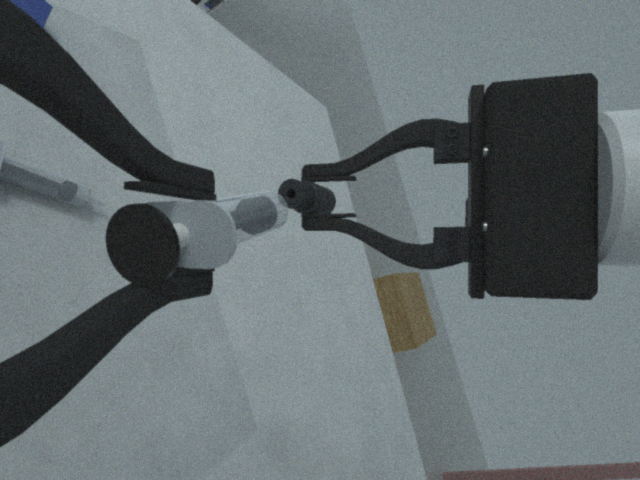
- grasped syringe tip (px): [284, 206]
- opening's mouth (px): [291, 193]
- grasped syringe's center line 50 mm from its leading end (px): [229, 221]
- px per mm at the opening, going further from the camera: 1.8
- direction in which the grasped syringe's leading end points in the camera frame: [0.29, -0.18, 0.94]
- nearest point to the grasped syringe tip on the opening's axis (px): [274, 189]
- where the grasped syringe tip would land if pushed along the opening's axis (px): [300, 210]

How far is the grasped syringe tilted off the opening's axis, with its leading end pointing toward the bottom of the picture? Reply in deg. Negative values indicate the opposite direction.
-9

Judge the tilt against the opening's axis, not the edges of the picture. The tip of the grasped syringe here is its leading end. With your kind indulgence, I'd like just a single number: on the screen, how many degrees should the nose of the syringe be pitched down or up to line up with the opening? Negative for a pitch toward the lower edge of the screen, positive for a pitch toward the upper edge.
-9°

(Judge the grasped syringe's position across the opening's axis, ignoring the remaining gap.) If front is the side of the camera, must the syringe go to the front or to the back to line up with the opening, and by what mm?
To the back, 7.2 mm.

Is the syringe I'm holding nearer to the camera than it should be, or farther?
It's nearer than it should be.

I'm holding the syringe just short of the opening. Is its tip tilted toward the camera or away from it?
Away from the camera.

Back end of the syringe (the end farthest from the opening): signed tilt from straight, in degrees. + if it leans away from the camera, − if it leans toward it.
-7°
